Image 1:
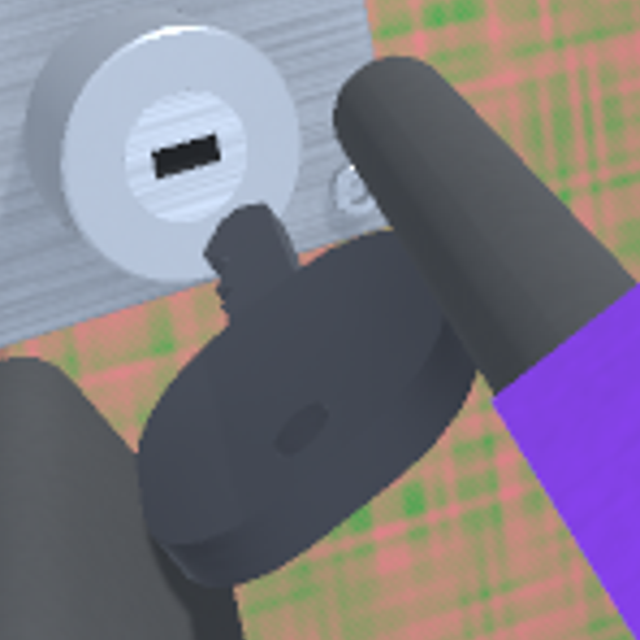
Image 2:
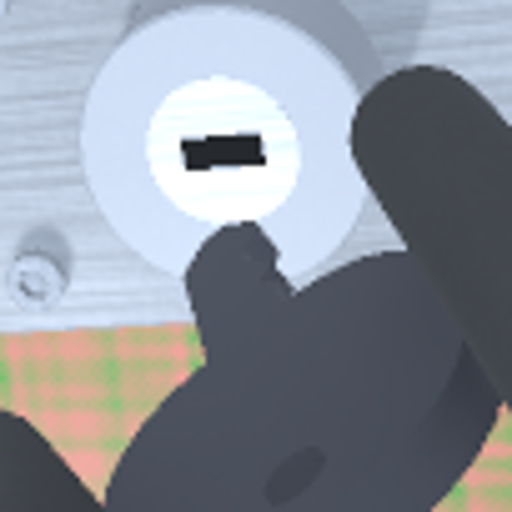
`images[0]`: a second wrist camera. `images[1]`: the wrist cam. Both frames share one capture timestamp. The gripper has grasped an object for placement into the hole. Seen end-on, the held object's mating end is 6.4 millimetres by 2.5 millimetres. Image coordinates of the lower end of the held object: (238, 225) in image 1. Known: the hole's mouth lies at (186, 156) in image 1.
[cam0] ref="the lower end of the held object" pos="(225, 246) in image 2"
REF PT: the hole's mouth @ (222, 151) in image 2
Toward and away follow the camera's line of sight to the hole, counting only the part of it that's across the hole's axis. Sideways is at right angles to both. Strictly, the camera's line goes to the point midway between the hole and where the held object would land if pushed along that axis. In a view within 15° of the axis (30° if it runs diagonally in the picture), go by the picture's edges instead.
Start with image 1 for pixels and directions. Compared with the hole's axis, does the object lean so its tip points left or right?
Right
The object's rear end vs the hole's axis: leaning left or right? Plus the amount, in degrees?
Left, 16 degrees
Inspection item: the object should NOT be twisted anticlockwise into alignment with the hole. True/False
True
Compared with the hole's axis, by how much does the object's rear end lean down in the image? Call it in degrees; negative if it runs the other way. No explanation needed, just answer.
4
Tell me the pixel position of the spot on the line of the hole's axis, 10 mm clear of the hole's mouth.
(228, 182)
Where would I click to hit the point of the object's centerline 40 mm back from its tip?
(327, 472)
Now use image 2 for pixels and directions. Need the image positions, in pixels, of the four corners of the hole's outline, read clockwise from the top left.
(179, 138), (261, 131), (266, 164), (185, 171)
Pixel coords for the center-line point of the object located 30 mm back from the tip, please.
(291, 435)
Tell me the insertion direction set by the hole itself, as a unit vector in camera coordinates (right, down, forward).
[0.26, -0.18, 0.95]
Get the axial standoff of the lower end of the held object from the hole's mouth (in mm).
20.2 mm
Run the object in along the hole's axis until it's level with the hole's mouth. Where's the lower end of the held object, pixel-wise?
(265, 146)
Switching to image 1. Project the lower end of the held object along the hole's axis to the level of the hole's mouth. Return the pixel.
(152, 167)
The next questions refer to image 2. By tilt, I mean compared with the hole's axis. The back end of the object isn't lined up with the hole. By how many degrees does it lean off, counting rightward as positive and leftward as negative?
+14°
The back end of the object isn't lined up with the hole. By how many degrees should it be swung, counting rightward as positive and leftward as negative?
-14°
